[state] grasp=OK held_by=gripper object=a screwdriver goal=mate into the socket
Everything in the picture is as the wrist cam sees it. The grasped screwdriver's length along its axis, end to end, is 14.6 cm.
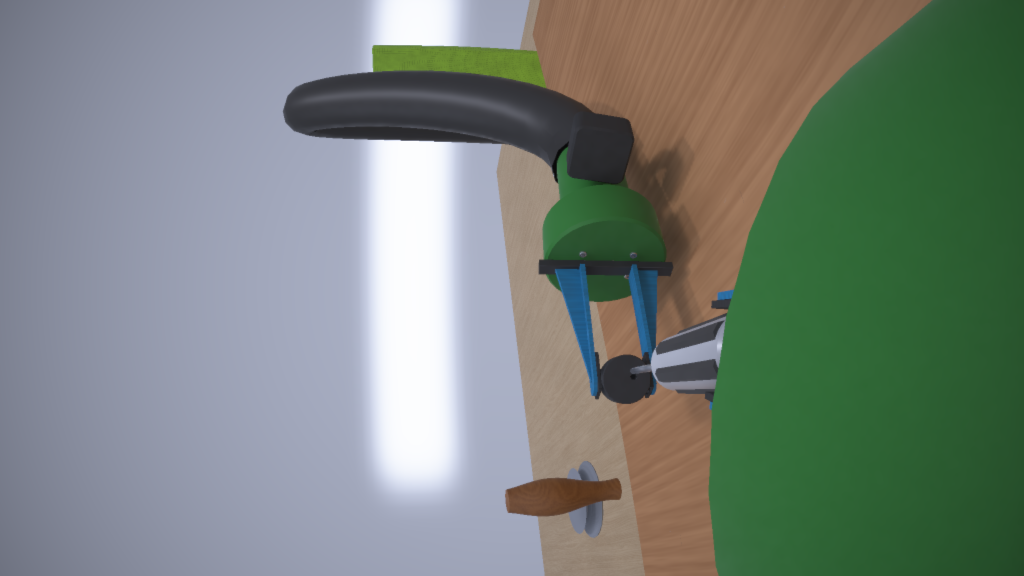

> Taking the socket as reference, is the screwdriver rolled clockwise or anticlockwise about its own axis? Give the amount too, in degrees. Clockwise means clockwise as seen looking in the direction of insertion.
Unclear from this view: somewhere between 5° clockwise and 34° anticlockwise. A closer look or another angle would help.

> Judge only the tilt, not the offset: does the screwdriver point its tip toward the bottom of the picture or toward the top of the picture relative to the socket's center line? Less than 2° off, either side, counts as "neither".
neither

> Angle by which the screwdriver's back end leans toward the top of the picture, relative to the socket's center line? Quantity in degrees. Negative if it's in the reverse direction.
0

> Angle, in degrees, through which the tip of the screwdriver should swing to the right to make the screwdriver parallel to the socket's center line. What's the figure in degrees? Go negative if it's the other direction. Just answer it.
1

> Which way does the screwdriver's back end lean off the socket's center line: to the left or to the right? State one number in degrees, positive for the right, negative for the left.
1
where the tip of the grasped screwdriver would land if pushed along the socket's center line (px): (629, 371)
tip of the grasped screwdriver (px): (632, 370)

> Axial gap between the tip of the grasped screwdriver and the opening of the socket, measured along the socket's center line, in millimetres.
Hard to tell when looking along the axis: about 0 to 28 mm. A look from the side would help.
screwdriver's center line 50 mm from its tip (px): (658, 366)
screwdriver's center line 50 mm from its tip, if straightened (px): (656, 367)

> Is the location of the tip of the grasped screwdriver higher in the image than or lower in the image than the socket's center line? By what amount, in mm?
higher, 3.0 mm

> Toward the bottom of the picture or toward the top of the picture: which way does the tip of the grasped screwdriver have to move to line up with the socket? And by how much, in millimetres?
down, 3.0 mm
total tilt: 1°
